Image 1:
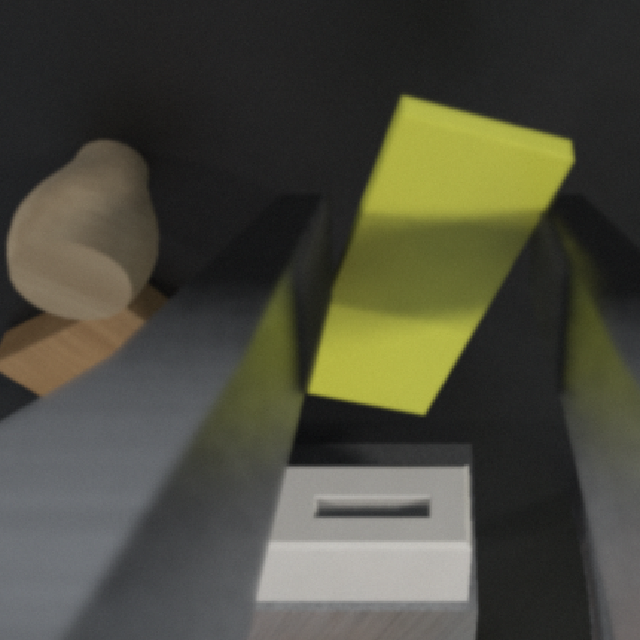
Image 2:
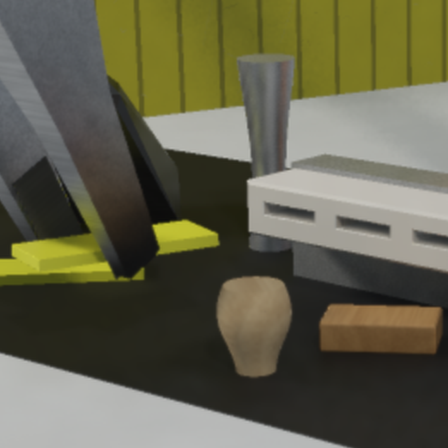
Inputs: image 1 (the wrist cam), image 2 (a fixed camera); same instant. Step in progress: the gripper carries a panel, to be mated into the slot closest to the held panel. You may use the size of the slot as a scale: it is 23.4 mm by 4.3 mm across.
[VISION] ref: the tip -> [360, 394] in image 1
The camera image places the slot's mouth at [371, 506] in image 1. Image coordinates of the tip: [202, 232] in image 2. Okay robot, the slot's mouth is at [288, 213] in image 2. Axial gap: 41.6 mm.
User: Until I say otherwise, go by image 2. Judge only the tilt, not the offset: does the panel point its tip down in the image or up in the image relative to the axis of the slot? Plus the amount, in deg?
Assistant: down, 6°

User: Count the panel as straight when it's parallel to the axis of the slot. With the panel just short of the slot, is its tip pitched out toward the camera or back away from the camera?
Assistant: Out toward the camera

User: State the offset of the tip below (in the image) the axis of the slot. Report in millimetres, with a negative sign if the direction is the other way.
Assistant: -1

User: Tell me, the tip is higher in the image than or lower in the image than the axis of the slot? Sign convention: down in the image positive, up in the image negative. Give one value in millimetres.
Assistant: -1

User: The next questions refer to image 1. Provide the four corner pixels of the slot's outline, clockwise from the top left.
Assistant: [315, 497], [429, 497], [429, 516], [313, 516]

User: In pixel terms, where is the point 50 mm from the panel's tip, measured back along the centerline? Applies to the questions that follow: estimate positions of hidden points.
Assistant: [458, 190]

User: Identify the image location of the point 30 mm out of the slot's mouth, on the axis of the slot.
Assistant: [364, 425]

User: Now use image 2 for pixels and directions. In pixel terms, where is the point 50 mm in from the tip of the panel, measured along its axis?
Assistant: [59, 253]

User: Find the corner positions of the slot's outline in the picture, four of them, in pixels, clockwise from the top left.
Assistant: [263, 202], [313, 212], [314, 224], [263, 214]

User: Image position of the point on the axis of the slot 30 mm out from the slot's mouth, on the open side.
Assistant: [227, 229]

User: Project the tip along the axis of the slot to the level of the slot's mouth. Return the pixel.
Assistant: [288, 209]

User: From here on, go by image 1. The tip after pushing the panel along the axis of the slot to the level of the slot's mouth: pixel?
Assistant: [371, 512]

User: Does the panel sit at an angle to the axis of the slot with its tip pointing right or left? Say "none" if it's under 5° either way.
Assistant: left

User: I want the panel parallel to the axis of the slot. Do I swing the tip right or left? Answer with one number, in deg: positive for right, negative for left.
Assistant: 18

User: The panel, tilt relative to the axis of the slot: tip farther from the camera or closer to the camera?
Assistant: farther
